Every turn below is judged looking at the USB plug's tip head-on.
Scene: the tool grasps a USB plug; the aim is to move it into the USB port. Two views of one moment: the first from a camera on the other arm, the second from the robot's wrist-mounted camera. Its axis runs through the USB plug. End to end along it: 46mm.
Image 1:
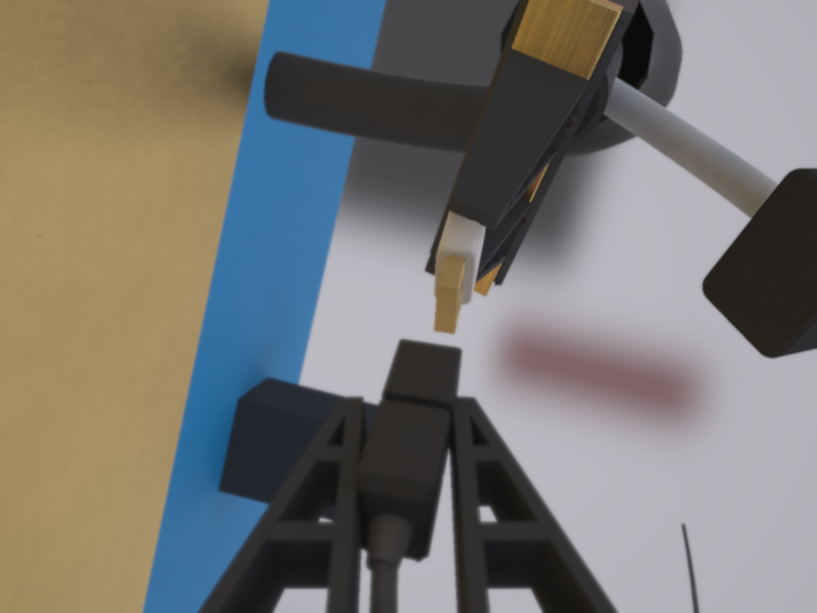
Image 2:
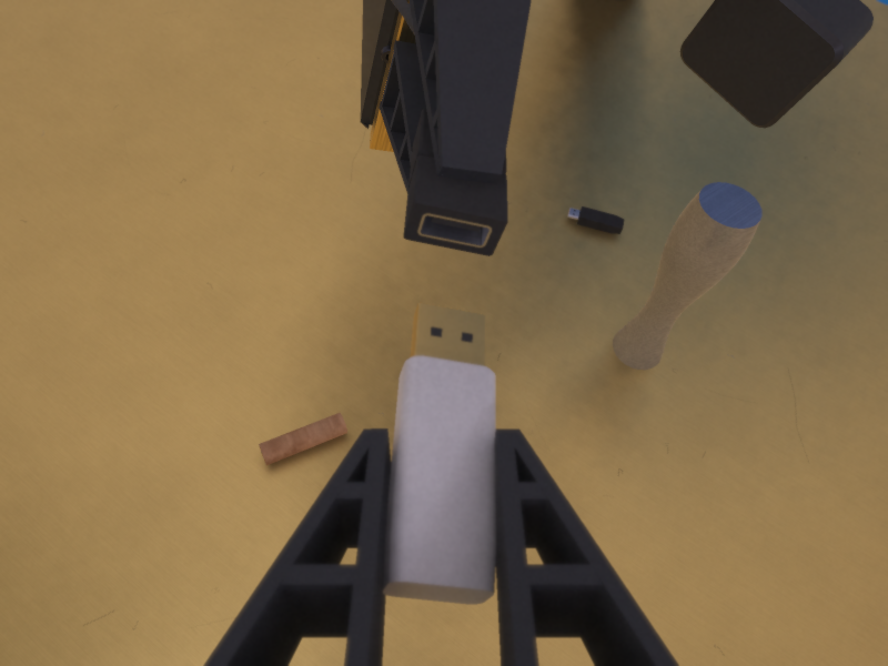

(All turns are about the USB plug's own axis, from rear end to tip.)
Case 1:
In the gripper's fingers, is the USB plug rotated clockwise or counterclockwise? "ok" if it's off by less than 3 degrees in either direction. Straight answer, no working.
counterclockwise
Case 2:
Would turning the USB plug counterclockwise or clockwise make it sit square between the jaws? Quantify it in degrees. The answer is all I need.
clockwise, 13.9 degrees
